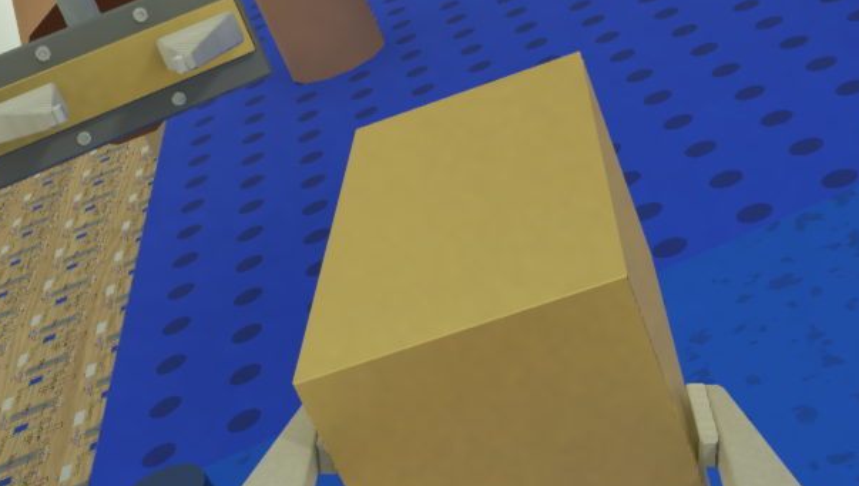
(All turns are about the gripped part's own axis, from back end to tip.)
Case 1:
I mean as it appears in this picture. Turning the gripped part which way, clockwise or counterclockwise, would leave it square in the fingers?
Clockwise
